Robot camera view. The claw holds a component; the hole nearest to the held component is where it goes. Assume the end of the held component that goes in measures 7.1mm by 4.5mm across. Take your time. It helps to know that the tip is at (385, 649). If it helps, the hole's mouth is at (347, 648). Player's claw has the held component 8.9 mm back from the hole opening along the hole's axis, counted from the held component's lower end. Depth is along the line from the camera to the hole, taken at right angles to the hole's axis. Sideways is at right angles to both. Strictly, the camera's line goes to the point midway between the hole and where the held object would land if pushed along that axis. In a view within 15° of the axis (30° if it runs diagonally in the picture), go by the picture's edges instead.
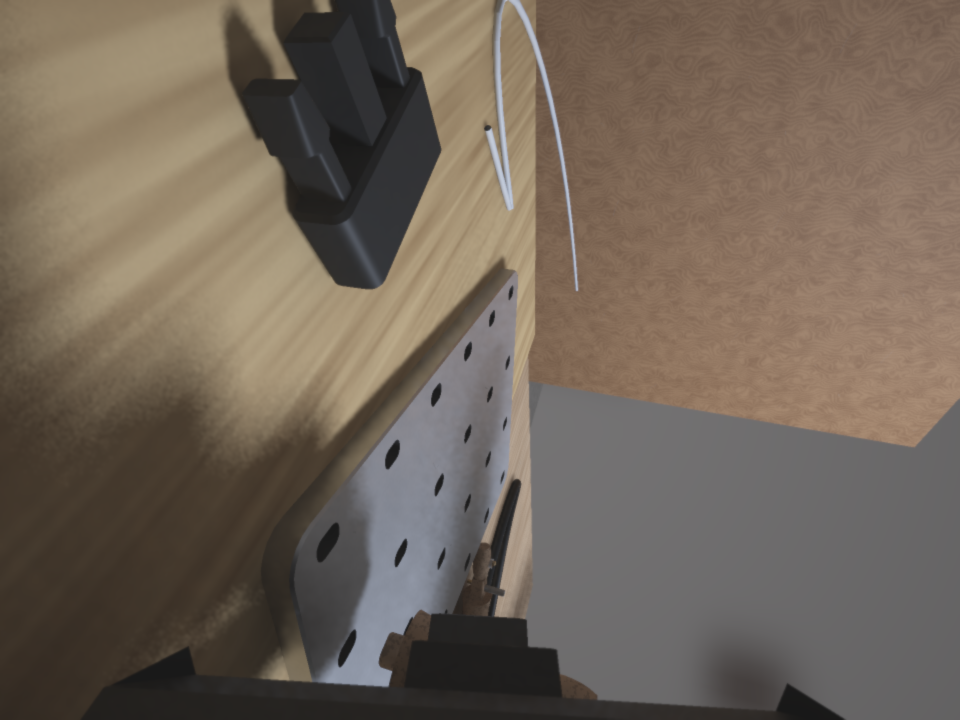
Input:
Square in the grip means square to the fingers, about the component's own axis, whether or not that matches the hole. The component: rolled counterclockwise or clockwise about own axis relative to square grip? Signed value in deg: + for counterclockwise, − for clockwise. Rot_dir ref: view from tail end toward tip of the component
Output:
14

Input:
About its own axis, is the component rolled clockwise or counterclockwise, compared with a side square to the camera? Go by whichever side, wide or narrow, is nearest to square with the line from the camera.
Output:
Clockwise

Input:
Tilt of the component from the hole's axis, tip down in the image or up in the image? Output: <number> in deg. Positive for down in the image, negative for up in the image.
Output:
1

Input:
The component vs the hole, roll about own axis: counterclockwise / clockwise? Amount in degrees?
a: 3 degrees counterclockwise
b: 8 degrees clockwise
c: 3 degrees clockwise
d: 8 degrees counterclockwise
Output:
d

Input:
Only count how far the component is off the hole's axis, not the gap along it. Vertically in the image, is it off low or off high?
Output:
High

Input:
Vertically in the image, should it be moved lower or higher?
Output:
Lower
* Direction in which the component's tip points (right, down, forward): [-0.96, -0.15, 0.24]
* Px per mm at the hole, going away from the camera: 1.6
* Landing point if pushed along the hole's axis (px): (349, 637)
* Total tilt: 1 degree
